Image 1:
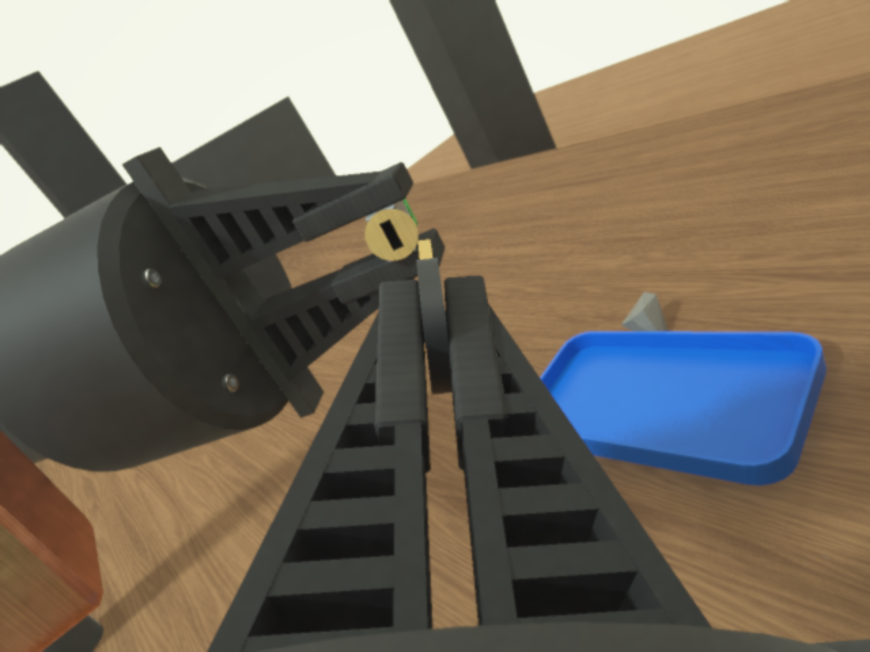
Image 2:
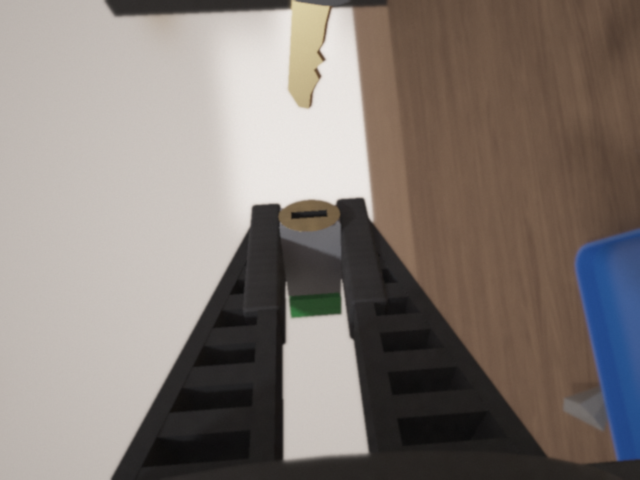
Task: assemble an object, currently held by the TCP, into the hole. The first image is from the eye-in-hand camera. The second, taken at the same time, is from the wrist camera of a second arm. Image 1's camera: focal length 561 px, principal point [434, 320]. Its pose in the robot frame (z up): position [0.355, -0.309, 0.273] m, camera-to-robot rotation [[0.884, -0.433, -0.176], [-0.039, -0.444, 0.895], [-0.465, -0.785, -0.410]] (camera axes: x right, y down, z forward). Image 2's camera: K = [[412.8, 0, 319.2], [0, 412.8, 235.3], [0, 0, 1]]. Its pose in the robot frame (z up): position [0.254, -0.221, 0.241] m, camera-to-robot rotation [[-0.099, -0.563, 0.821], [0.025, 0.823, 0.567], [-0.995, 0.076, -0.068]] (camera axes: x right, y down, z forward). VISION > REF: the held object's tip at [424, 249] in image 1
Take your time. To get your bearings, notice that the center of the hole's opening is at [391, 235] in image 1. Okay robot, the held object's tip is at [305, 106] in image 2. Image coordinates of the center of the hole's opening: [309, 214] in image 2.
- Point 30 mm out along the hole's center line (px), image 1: [385, 278]
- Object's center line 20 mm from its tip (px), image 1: [430, 297]
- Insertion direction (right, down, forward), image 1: [-0.03, -0.43, 0.90]
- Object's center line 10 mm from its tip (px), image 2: [309, 55]
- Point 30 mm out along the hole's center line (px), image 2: [298, 69]
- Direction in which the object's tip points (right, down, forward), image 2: [-0.10, 0.81, 0.58]
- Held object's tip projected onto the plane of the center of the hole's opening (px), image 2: [311, 195]
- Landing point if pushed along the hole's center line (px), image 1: [423, 223]
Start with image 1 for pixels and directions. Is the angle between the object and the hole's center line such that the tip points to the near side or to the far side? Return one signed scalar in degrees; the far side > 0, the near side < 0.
-7.7
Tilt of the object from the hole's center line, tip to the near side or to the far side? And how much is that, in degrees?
Near side, 7.7°
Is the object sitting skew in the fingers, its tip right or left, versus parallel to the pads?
Left
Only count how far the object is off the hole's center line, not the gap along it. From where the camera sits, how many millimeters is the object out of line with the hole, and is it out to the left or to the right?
7.8 mm, to the right
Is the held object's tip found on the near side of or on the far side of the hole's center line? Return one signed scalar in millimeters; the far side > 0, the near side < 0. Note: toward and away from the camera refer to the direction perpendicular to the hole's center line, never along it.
-3.5
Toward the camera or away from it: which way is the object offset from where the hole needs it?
Toward
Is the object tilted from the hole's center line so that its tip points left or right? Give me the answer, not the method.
Left
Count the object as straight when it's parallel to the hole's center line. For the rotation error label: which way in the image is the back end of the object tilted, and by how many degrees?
Right, 2.8°
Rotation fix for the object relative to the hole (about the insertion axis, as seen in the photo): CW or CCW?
CCW
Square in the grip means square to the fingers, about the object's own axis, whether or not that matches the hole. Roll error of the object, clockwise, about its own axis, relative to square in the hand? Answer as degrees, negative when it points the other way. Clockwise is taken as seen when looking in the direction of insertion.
-1.9
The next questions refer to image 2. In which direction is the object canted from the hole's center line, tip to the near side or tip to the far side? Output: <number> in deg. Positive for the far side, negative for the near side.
1.3
